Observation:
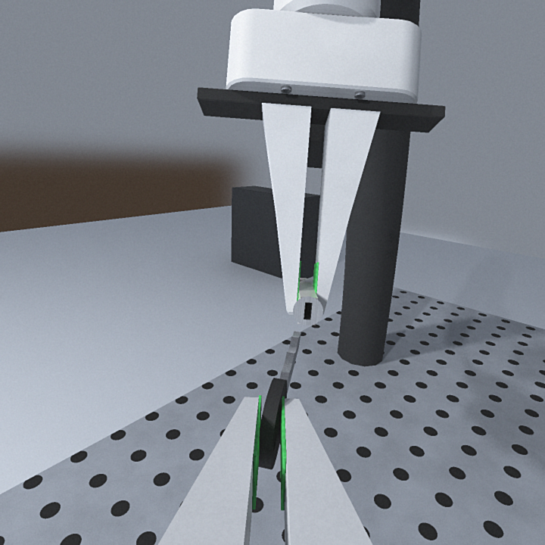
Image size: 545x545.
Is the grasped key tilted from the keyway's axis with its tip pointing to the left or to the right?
Right
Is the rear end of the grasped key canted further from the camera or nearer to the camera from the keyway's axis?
Further
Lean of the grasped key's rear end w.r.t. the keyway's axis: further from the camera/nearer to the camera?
Further
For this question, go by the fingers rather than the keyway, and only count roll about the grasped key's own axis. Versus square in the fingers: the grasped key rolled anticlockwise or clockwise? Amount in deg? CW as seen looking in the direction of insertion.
Clockwise, 0.6°
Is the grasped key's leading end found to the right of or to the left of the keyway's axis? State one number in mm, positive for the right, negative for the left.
-6
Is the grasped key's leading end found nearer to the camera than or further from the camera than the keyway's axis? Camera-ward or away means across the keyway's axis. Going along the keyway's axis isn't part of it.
Further
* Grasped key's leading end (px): (297, 333)
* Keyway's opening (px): (307, 311)
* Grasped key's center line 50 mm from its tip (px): (268, 440)
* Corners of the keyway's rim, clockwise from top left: (305, 302), (312, 302), (310, 319), (303, 319)
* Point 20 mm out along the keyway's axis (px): (312, 325)
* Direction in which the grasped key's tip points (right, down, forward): [0.21, -0.42, 0.88]
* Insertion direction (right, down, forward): [0.01, -0.18, 0.98]
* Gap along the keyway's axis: 23 mm
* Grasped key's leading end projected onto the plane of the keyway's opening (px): (294, 316)
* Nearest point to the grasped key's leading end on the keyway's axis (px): (312, 327)
